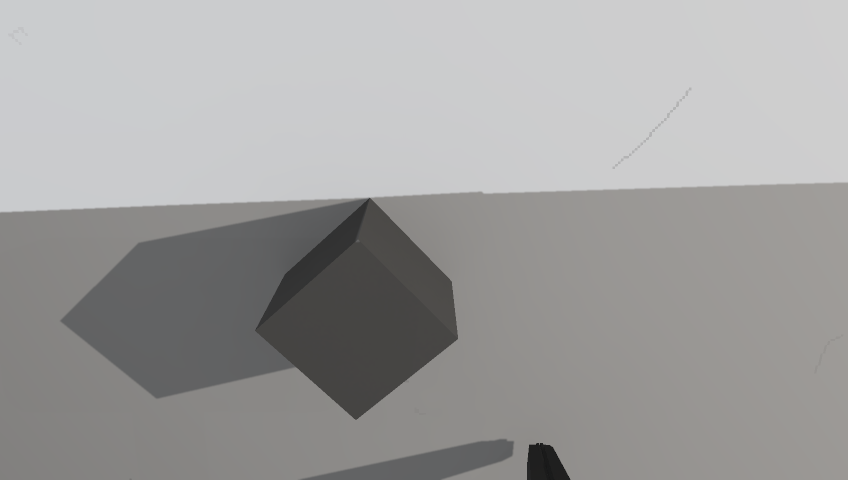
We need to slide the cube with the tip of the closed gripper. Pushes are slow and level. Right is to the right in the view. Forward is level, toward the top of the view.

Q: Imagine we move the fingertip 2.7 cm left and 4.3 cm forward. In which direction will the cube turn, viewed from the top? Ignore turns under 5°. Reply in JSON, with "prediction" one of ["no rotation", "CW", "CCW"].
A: {"prediction": "CCW"}

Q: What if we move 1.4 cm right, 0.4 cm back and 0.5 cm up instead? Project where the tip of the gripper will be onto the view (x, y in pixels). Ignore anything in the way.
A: [598, 479]
